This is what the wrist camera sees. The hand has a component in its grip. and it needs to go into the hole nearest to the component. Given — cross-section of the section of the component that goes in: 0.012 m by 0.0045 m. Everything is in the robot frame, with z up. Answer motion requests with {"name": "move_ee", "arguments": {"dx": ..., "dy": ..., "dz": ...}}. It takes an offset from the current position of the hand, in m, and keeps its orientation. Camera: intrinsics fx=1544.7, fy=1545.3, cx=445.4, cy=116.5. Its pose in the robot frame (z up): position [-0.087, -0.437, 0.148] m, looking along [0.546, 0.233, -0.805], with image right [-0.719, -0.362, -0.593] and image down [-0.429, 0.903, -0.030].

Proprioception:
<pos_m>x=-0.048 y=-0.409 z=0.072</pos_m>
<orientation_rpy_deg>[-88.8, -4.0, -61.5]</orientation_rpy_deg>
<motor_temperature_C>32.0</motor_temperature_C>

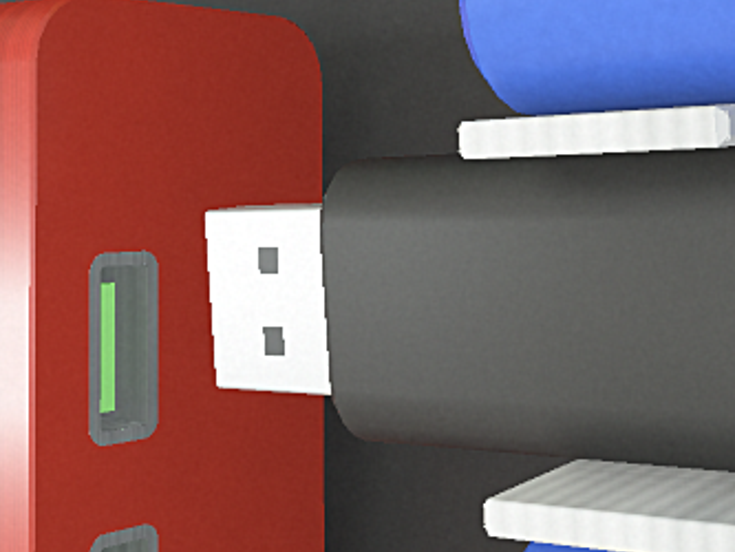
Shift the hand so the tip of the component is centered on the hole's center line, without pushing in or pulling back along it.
{"name": "move_ee", "arguments": {"dx": -0.002, "dy": 0.004, "dz": -0.003}}
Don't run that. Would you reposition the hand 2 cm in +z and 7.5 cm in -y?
{"name": "move_ee", "arguments": {"dx": 0.000, "dy": -0.075, "dz": 0.020}}
